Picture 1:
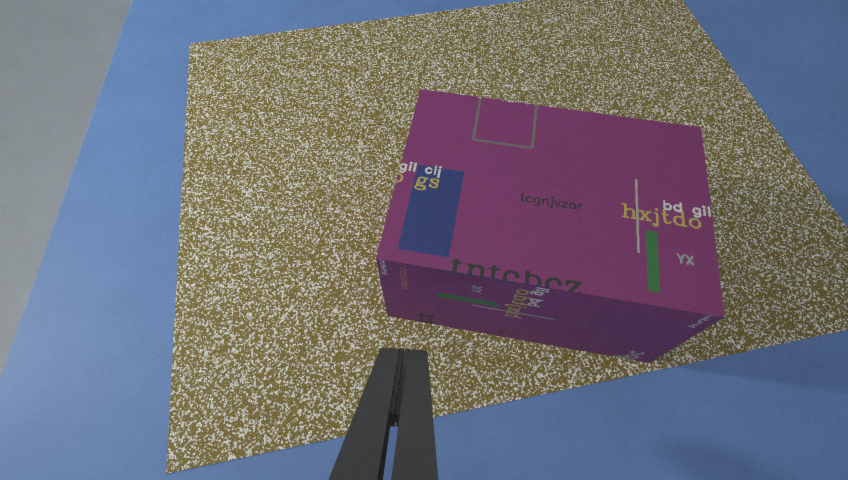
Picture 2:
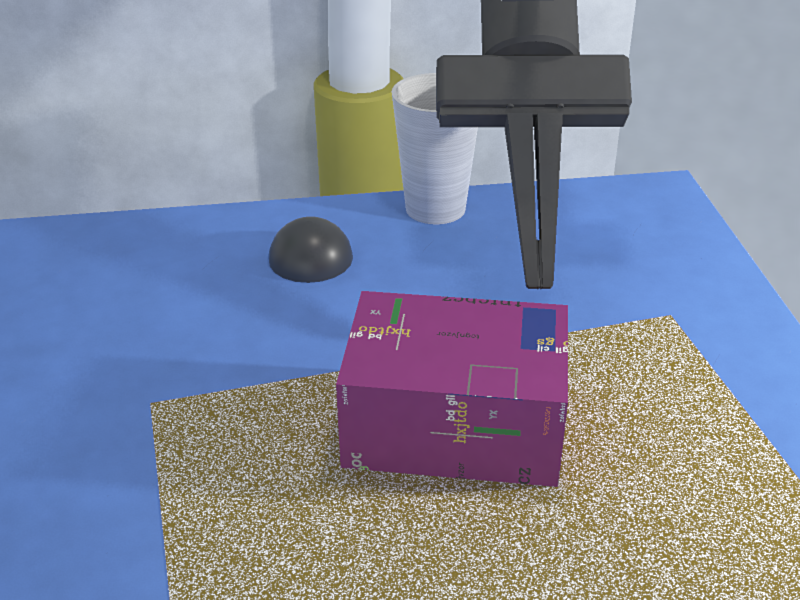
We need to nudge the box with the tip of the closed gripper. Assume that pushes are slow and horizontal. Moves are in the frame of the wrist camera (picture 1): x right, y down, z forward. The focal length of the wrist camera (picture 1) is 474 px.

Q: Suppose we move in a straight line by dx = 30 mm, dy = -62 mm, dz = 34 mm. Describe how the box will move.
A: It slides, and turns clockwise by about 20° (seen from above).
